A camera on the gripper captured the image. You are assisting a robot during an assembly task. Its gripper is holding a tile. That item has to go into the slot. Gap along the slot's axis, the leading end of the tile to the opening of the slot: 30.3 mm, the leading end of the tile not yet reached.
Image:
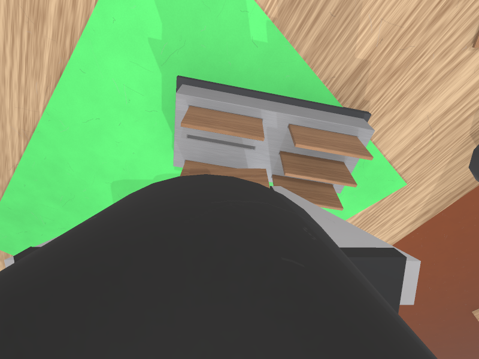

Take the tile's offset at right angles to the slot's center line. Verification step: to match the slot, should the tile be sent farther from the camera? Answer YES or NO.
NO

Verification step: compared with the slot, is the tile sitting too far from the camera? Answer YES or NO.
YES

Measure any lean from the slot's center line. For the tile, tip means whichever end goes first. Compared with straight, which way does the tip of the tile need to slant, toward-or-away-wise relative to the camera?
Toward the camera

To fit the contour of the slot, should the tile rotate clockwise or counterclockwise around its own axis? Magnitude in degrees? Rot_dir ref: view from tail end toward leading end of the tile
10.1 degrees clockwise

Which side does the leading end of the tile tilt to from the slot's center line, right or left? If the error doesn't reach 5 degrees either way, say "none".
none

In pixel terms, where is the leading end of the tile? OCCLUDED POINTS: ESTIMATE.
(228, 169)

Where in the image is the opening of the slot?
(221, 142)

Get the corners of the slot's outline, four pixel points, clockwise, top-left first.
(187, 135), (255, 146), (254, 150), (186, 138)

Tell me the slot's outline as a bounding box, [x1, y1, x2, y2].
[186, 135, 255, 150]

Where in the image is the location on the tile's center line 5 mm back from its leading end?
(228, 173)

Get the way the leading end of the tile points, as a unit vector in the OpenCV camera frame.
[0.00, -0.53, 0.85]

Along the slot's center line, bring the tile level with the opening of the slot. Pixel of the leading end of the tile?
(230, 150)

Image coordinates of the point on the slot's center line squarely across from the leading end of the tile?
(218, 160)

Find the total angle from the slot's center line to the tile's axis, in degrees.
4.8
